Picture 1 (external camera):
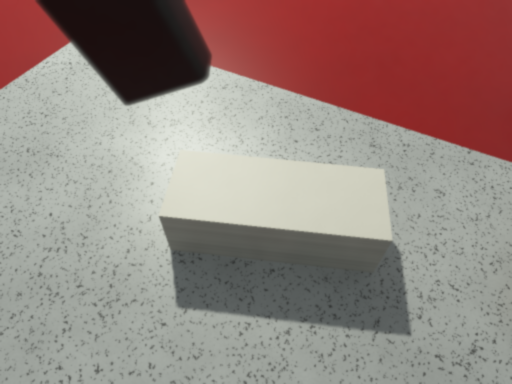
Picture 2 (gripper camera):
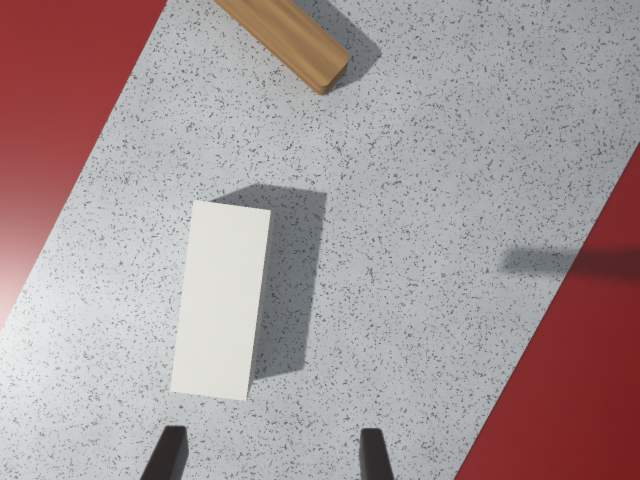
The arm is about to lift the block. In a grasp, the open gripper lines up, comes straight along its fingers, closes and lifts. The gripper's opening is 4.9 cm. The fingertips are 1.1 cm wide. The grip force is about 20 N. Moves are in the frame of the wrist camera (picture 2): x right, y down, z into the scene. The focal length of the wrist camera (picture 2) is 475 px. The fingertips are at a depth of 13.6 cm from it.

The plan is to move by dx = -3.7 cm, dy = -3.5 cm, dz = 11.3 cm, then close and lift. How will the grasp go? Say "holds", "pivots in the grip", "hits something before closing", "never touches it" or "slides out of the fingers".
holds

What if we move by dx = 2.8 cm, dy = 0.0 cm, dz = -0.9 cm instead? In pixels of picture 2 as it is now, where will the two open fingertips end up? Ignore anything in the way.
(285, 455) and (468, 458)

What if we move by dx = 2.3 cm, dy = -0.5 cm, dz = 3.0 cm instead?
(277, 391) and (417, 393)
